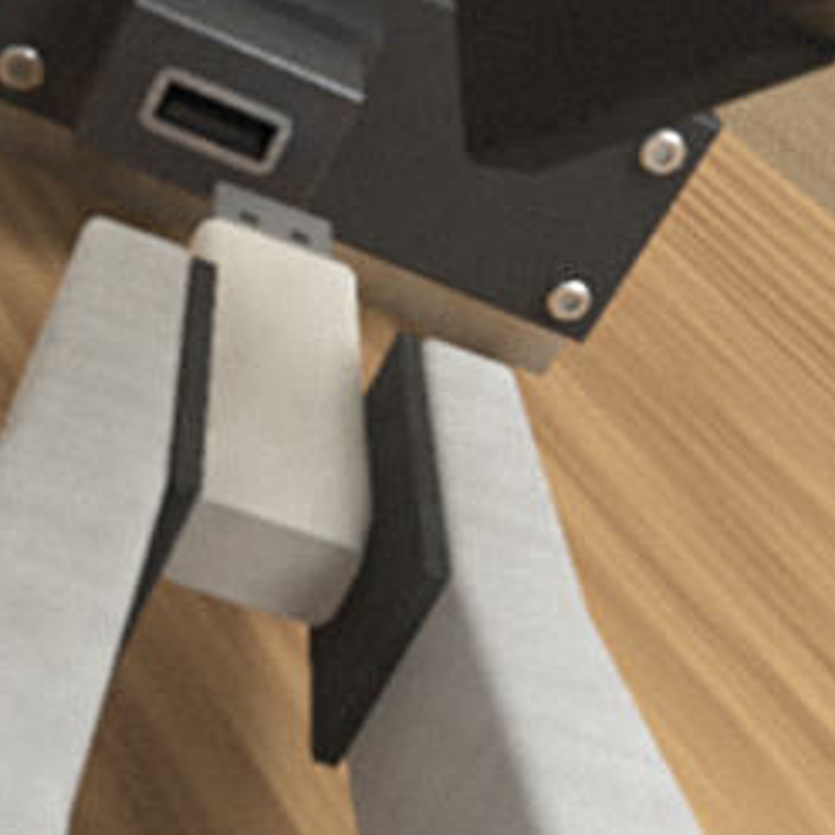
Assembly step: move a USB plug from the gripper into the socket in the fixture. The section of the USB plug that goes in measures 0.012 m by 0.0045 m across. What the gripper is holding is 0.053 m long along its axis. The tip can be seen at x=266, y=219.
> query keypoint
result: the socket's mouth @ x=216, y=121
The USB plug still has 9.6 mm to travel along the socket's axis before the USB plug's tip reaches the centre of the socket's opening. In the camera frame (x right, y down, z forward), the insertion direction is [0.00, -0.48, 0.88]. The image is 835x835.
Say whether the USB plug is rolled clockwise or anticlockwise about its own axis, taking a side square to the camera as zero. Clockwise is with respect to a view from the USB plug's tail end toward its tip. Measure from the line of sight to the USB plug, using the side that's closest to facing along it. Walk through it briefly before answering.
Across its tip, its midline runs from x=209, y=198 to x=322, y=240
Square to the camera, that would run from x=204, y=218 to x=327, y=221
So it's rolled about 22° clockwise
Final answer: clockwise

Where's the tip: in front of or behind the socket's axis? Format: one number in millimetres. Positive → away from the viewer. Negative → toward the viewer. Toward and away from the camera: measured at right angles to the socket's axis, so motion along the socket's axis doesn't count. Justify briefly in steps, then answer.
Tip at x=266, y=219, socket at x=216, y=121
Gap along the axis ≈ 9.6 mm
Pushed straight in, it lands at x=266, y=177
Its miss has a component of 52.6 px away from the viewer
Scale that way ≈ 8.92 px/mm
Offset = 52.6 / 8.92 = 5.9 mm
Final answer: +5.9

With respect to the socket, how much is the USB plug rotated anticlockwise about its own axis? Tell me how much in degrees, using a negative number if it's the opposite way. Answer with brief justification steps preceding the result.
Across its tip, its midline runs from x=209, y=198 to x=322, y=240
Matched to the socket, that would run from x=210, y=196 to x=321, y=242
So it's rolled about 2° anticlockwise
Final answer: +2
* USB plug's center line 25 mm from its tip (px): x=263, y=353
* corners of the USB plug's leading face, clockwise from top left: x=217, y=179, x=331, y=222, x=313, y=259, x=200, y=217
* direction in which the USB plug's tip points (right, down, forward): [0.00, -0.48, 0.88]
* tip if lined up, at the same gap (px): x=212, y=162
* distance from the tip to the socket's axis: 8.0 mm
